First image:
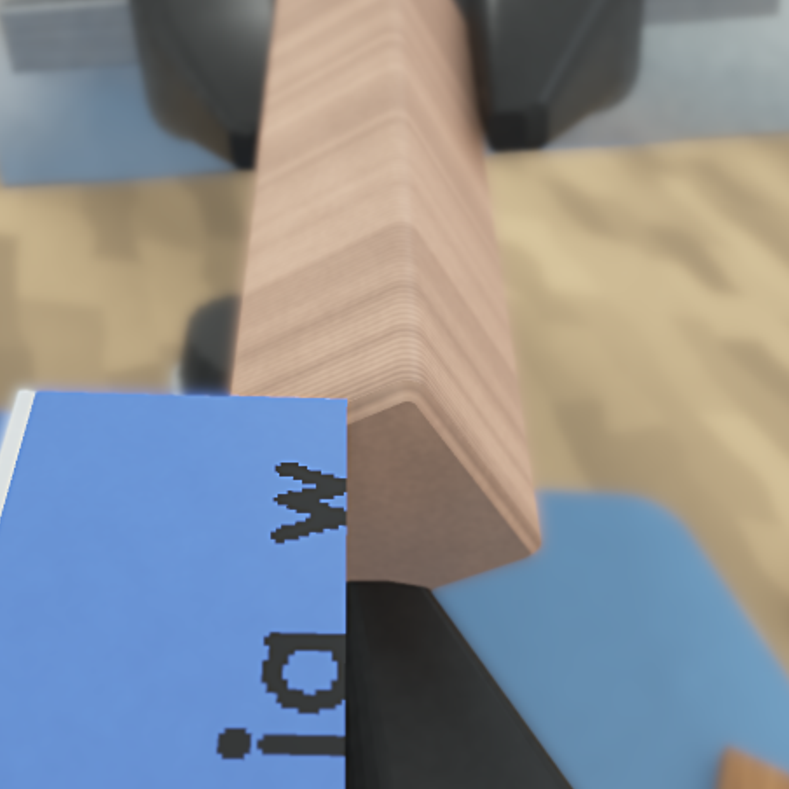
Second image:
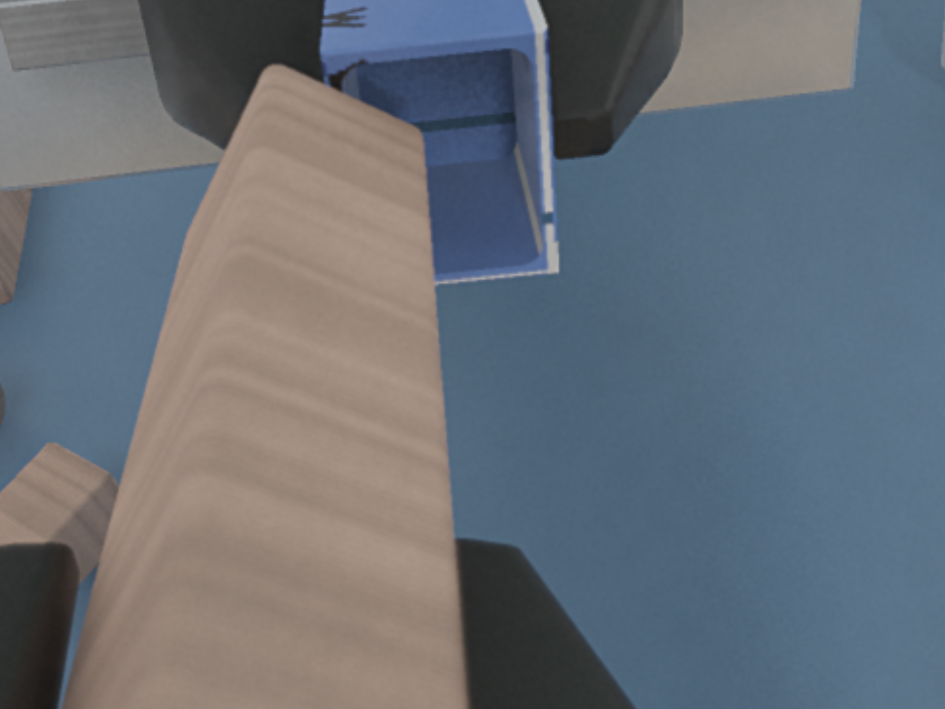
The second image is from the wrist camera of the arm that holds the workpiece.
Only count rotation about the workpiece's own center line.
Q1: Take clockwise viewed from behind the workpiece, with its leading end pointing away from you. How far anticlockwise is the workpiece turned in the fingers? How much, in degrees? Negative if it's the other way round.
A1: -26

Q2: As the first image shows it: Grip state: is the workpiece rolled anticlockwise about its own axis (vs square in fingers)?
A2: Yes

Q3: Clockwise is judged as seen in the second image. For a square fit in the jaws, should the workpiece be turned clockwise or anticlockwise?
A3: Anticlockwise

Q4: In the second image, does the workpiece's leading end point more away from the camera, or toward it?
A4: Away

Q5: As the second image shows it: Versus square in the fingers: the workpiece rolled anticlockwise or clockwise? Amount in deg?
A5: 26° clockwise
